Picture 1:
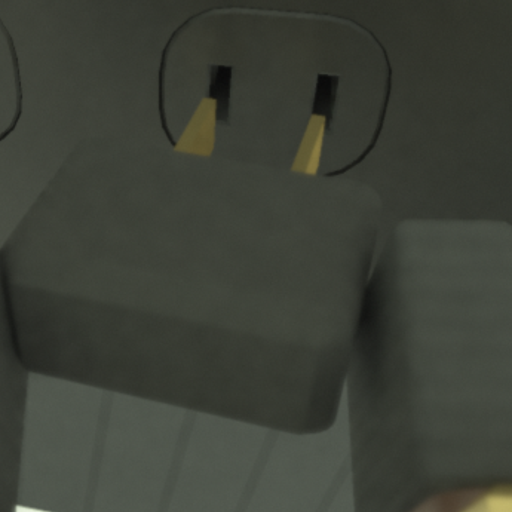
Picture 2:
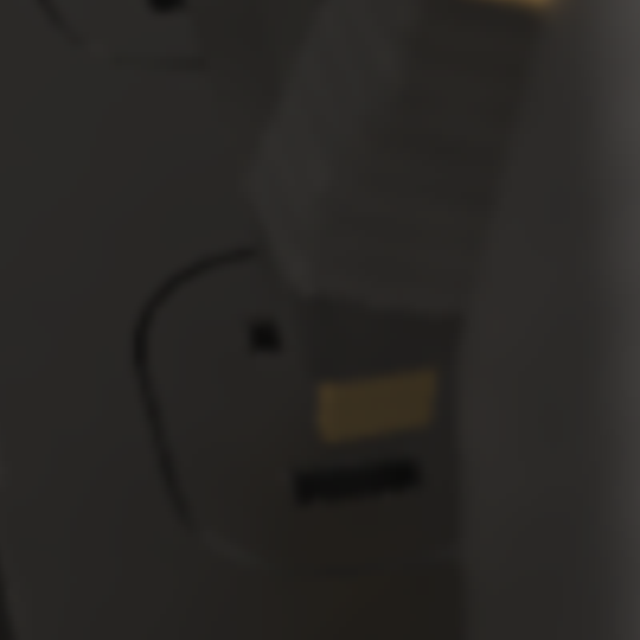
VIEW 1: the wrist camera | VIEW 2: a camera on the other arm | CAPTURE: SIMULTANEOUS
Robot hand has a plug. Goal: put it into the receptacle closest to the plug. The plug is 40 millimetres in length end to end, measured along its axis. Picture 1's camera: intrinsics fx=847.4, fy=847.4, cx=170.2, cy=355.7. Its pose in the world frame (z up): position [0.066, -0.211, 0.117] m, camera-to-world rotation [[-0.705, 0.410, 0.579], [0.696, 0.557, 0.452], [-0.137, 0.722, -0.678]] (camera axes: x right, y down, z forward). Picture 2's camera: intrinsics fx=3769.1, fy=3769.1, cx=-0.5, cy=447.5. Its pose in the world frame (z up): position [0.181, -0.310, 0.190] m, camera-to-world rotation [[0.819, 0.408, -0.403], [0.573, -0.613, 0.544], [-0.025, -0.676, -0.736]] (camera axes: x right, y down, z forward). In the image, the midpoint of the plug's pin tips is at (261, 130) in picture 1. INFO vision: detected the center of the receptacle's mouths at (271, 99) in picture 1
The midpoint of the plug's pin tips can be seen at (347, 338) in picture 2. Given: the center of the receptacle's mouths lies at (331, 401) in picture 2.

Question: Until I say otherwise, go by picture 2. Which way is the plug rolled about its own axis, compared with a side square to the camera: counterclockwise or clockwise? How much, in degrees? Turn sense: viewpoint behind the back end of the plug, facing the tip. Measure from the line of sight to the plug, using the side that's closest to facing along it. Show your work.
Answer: Across its tip, its midline runs from (295, 347) to (399, 329)
Square to the camera, that would run from (294, 333) to (401, 343)
So it's rolled about 18° counterclockwise
Answer: Counterclockwise, 18°
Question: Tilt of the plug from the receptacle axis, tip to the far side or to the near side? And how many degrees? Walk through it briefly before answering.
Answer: If it were straight, the plug would be seen about 44° from end-on
It's seen about 35° from end-on
Its back end leans 44 - 35 = 9° to the near side, so its tip points to the far side
Answer: Far side, 9°
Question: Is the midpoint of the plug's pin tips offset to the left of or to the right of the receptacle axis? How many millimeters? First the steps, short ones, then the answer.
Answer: Tip at (347, 338), receptacle at (331, 401)
Gap along the axis ≈ 6.0 mm
Pushed straight in, it lands at (343, 408)
Its miss has a component of 12.1 px right
Scale that way ≈ 16.62 px/mm
Offset = 12.1 / 16.62 = 0.7 mm
Answer: Right, 0.7 mm
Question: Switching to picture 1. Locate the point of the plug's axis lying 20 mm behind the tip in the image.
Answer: (217, 228)
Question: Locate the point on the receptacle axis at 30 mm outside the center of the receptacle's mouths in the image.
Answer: (253, 259)
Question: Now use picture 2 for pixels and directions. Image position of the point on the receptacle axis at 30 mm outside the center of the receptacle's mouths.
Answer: (353, 24)
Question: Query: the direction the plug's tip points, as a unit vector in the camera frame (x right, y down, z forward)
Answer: [0.02, 0.55, 0.84]
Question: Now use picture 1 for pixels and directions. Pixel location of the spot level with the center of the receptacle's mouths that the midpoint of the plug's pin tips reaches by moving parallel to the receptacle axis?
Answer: (265, 103)
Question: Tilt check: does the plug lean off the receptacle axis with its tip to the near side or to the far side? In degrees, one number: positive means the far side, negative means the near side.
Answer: +1
